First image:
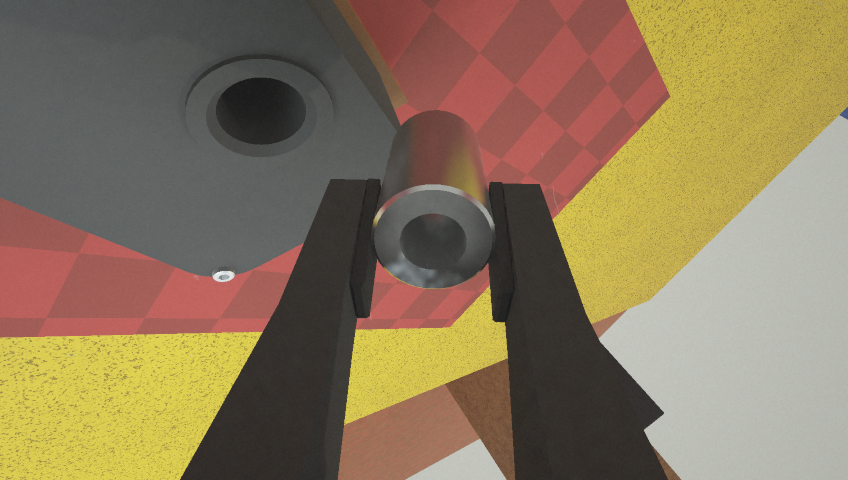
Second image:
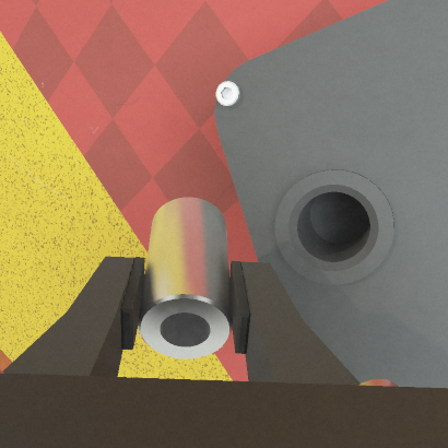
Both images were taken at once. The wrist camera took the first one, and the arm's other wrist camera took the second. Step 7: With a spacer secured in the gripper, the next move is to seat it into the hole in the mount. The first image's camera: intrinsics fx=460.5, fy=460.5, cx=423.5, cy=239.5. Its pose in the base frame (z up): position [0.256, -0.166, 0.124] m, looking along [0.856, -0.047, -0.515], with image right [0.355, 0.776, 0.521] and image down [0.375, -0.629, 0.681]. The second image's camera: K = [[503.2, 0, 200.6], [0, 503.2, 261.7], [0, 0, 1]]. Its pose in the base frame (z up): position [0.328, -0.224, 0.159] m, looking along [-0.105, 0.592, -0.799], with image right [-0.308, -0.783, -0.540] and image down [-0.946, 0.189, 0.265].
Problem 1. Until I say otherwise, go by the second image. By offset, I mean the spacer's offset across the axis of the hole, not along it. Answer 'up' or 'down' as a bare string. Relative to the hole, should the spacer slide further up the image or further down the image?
down
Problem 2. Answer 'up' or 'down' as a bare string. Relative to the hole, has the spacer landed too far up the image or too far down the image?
up
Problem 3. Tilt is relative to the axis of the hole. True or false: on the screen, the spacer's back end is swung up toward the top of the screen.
False
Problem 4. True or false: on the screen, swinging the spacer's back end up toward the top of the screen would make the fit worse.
False
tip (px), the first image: (435, 154)
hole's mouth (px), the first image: (264, 119)
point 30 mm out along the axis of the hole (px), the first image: (289, 245)
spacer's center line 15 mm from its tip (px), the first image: (434, 190)
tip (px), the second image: (189, 228)
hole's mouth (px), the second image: (332, 228)
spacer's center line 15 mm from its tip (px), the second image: (187, 273)
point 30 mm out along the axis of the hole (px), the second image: (317, 252)
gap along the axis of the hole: 19.0 mm
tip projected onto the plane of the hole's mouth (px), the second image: (215, 217)
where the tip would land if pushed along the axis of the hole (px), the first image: (405, 87)
